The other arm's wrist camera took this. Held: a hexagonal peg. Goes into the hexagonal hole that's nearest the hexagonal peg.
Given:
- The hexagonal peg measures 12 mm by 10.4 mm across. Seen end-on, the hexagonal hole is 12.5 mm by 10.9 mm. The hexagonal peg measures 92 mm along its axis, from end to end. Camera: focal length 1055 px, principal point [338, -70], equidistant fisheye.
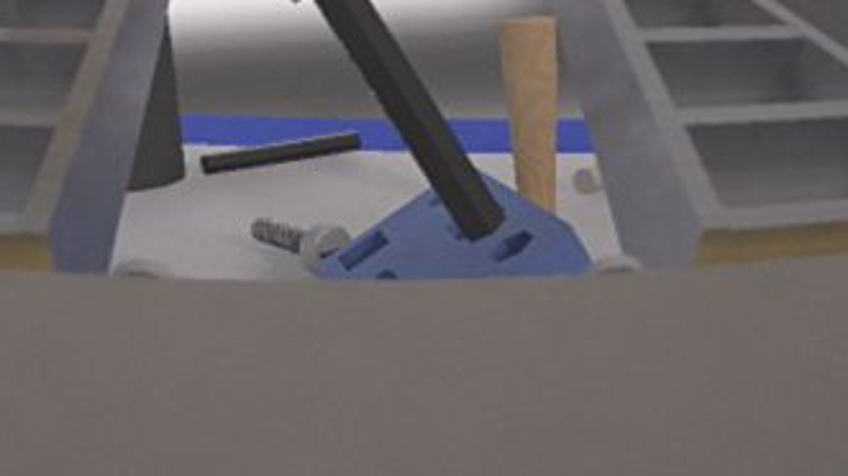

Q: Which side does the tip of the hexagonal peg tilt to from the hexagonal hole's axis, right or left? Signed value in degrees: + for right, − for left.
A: 0.1
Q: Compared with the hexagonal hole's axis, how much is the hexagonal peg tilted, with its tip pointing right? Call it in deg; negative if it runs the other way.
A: 0.1
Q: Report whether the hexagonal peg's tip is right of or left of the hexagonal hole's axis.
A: left
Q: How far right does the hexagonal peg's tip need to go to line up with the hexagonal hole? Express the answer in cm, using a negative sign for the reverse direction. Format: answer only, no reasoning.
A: 0.3
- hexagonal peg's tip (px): [485, 228]
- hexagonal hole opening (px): [511, 246]
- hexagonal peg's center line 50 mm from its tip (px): [375, 54]
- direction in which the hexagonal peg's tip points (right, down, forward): [0.53, 0.85, 0.09]
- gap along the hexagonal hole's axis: 0.8 cm
